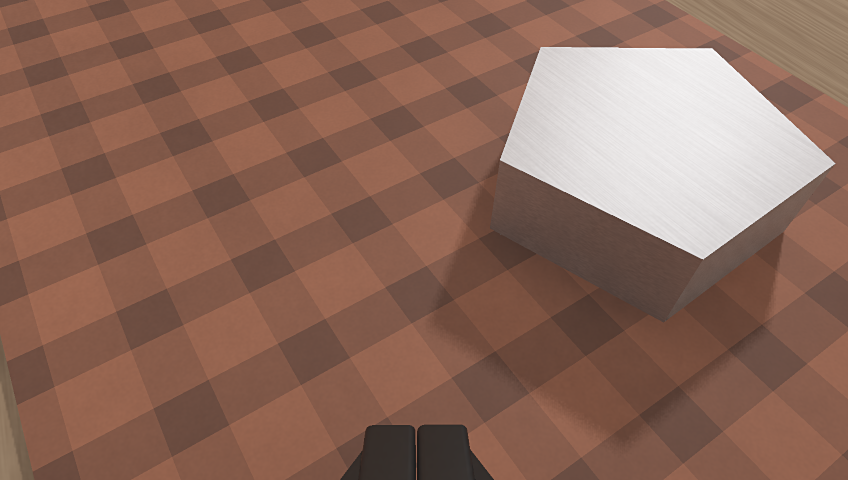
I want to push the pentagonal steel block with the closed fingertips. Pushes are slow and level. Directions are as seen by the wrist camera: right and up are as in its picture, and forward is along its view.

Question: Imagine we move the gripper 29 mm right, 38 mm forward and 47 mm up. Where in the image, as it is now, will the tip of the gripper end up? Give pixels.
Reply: [555, 171]

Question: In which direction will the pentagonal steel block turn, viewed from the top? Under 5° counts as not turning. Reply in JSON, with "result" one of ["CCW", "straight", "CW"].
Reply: {"result": "CW"}
